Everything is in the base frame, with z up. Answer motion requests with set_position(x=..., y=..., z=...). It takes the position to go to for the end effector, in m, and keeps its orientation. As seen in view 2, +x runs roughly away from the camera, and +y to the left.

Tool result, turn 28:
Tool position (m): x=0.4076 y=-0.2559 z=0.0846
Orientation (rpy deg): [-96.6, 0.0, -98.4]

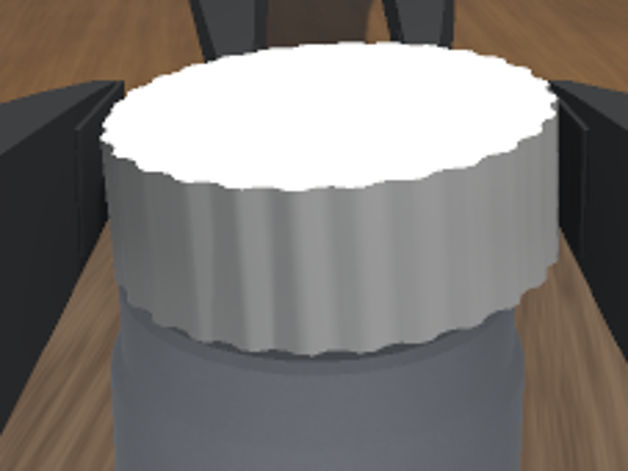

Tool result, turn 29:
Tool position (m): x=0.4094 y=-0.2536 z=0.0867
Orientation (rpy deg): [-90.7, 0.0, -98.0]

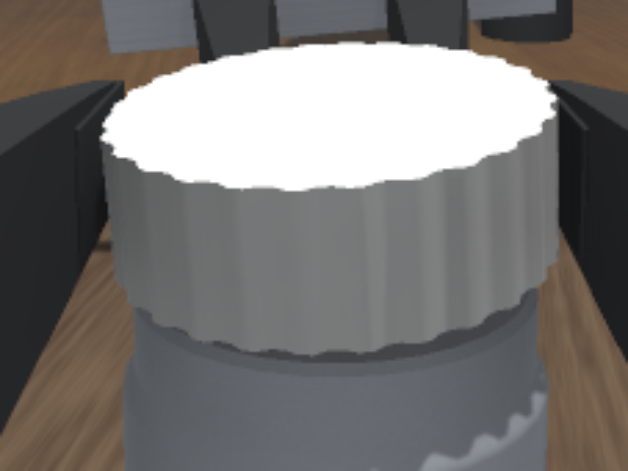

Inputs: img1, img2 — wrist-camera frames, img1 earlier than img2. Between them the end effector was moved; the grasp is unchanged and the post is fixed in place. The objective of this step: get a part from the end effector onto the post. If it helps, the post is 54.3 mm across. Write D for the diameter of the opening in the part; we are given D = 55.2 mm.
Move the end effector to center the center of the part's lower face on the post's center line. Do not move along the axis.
set_position(x=0.4094, y=-0.2535, z=0.0867)
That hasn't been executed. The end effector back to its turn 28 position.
set_position(x=0.4076, y=-0.2559, z=0.0846)
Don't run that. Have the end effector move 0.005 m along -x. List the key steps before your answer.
Now at x=0.4094 y=-0.2536 z=0.0867
Move by x=-0.0050 y=0.0000 z=0.0000
x: 0.4094 - 0.0050 = 0.4044
y: -0.2536 + 0.0000 = -0.2536
z: 0.0867 + 0.0000 = 0.0867
Answer: set_position(x=0.4044, y=-0.2536, z=0.0867)
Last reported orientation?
[-90.7, 0.0, -98.0]
